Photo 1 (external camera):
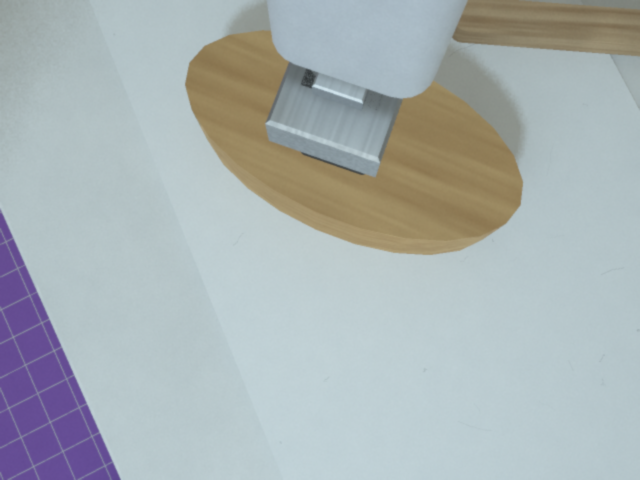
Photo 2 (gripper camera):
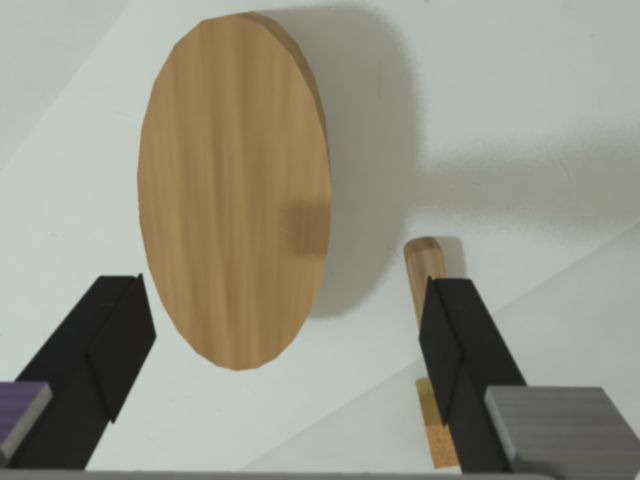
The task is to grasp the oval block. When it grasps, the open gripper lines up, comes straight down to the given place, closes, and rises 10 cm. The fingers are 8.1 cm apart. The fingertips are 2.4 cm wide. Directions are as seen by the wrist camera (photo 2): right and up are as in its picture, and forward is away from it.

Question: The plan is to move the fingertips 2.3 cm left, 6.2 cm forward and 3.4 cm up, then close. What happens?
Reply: It's held firmly, and lifts cleanly.
